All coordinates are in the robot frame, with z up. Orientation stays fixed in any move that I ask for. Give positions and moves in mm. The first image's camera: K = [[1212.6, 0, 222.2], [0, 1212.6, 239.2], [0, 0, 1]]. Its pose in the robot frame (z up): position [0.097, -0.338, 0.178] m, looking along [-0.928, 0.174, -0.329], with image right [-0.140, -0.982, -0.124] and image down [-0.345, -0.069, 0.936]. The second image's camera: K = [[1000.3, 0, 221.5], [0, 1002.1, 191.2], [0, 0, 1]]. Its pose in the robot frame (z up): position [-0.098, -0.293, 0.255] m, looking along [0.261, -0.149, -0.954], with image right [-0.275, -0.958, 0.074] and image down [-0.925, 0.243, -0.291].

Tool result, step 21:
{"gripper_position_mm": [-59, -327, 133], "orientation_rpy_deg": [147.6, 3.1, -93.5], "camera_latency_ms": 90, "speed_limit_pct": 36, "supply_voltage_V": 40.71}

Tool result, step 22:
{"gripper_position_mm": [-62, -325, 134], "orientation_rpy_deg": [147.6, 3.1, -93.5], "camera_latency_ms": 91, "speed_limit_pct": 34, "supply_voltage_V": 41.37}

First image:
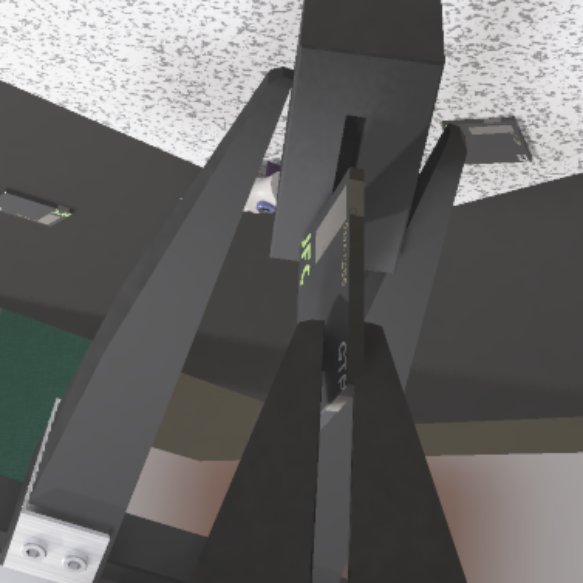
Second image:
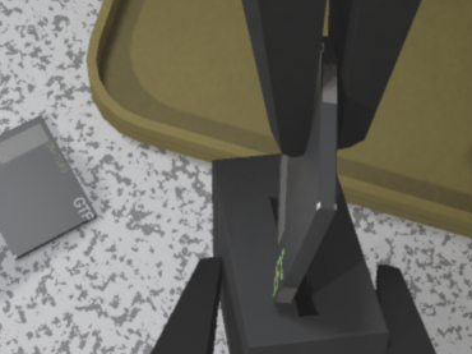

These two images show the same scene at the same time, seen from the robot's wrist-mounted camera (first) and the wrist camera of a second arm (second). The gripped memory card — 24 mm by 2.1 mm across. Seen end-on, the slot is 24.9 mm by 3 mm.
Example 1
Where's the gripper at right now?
[-62, -325, 134]
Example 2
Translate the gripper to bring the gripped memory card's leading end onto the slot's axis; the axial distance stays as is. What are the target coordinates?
[-62, -327, 134]
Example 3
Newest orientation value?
[147.6, 3.1, -93.5]
